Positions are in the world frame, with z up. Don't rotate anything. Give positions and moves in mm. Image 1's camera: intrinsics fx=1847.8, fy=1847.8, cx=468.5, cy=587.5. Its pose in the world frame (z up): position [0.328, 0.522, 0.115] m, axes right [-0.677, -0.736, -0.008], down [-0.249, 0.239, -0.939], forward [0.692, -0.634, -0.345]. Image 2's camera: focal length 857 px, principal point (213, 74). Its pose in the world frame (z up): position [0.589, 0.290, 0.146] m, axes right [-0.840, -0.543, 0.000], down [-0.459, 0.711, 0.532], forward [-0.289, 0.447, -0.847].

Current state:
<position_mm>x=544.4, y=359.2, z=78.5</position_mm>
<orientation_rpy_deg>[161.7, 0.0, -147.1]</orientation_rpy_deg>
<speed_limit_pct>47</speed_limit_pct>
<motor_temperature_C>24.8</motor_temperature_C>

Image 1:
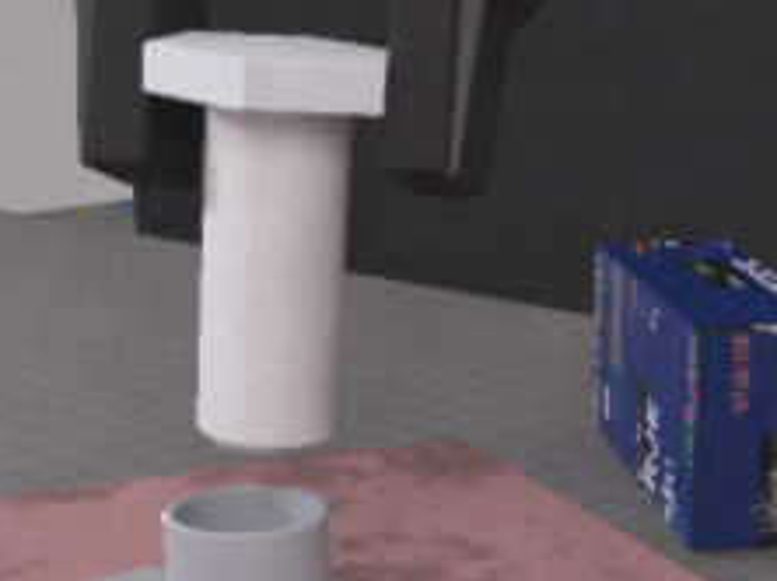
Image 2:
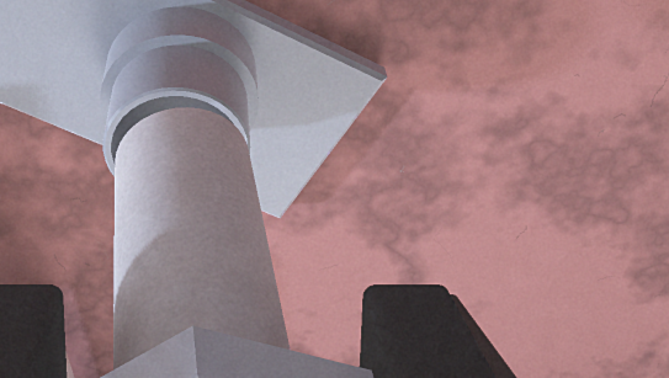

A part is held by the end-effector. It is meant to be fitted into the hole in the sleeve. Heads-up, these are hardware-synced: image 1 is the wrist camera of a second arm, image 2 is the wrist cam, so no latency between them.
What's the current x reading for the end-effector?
544.4 mm
